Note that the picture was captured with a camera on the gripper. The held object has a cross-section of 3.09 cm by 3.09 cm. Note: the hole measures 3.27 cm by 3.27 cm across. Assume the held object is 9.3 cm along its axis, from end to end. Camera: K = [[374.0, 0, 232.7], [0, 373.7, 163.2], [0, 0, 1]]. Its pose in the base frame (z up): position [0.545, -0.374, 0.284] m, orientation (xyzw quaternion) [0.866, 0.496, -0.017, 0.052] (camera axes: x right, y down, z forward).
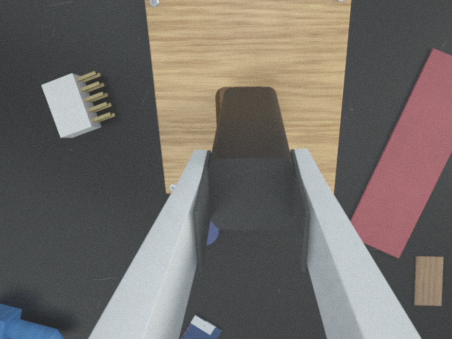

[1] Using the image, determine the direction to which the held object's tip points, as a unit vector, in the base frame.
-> [-0.35, 0.16, -0.92]
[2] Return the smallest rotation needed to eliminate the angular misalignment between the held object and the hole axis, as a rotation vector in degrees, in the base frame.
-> [0, -4, -1]
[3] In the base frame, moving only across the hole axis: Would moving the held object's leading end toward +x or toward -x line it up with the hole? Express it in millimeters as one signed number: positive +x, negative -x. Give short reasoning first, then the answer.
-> Move to the right ≈ -3.9 mm, along [0.63, 0.77, -0.05]
Move further from the camera ≈ 1.8 mm, along [0.72, -0.61, -0.32]
x: -3.9 × 0.63 + 1.8 × 0.72 = -1.2 mm
Answer: -1.2
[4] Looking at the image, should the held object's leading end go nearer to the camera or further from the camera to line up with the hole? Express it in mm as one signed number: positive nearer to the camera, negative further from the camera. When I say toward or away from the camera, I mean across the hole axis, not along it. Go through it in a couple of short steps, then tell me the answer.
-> Tip at [250, 112], hole at [243, 113]
Gap along the axis ≈ 1.5 mm
Pushed straight in, it lands at [250, 112]
Its miss has a component of 2.9 px nearer to the camera
Scale that way ≈ 1.63 px/mm
Offset = 2.9 / 1.63 = 1.8 mm
Answer: -1.8
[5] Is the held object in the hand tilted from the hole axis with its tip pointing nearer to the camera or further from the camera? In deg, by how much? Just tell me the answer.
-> 3° nearer
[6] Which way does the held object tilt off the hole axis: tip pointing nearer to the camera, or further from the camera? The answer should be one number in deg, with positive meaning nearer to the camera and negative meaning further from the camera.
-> 3
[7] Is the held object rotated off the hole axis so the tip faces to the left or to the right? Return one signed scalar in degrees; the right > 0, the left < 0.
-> -3
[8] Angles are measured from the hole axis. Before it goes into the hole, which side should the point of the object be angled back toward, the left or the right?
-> It should be angled back toward the right.
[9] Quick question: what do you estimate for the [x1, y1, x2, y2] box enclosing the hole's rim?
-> [214, 86, 271, 139]
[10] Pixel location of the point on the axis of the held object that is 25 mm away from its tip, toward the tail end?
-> [250, 128]
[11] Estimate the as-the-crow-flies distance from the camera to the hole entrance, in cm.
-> 22.5 cm
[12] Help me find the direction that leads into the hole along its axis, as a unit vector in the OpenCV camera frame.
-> [0.08, -0.40, 0.91]
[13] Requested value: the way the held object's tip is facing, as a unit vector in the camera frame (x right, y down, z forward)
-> [0.04, -0.45, 0.89]
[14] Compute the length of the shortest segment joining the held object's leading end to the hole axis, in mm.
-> 4.3
